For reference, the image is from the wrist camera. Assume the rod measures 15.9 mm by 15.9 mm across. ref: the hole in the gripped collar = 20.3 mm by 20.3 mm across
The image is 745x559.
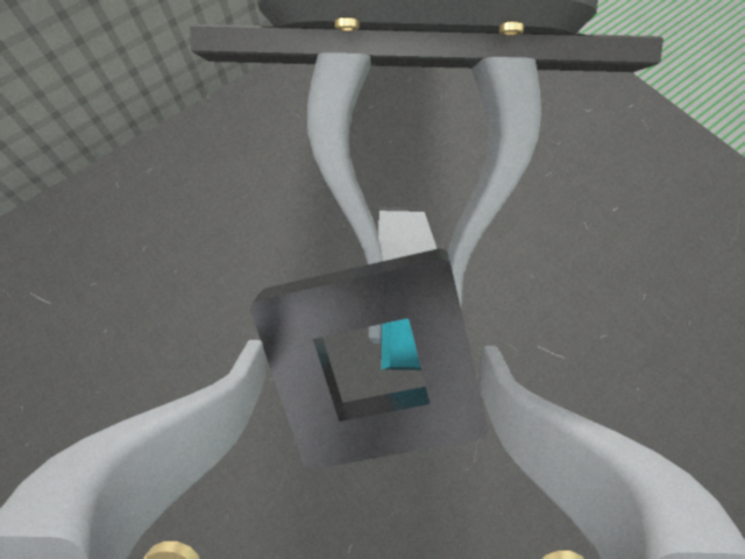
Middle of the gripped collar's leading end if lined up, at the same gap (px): [418, 352]
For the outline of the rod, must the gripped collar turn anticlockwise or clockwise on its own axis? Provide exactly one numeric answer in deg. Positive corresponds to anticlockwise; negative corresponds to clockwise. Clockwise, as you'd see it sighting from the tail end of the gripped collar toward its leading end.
-16
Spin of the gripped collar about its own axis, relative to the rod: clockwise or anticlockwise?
Anticlockwise
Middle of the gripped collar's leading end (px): [374, 354]
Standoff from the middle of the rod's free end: 4.3 mm
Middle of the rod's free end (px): [416, 343]
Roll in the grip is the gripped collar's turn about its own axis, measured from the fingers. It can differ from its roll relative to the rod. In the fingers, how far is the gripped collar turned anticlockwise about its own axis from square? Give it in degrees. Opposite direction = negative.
16
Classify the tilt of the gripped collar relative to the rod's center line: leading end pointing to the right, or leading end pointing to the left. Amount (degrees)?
Right, 3 degrees
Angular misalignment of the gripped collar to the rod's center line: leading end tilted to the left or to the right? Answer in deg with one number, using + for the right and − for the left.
3
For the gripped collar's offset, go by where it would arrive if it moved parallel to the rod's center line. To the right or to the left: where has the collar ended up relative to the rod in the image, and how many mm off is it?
To the left, 9.7 mm
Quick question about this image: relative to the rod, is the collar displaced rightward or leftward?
It's displaced leftward.
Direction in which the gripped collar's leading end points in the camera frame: [0.05, -0.32, 0.94]
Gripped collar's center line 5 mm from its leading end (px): [373, 365]
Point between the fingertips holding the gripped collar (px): [372, 363]
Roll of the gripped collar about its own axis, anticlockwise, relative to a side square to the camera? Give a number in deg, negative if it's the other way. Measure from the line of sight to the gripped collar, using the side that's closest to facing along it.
21
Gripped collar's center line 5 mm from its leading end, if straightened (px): [374, 365]
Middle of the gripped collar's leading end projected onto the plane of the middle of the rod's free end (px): [374, 346]
